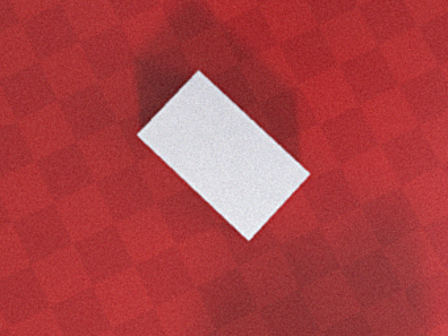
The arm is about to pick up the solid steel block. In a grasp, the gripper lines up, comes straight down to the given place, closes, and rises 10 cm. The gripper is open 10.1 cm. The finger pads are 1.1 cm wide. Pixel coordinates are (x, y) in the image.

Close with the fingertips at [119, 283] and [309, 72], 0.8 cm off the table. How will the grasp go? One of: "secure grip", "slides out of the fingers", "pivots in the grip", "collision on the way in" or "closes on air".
secure grip
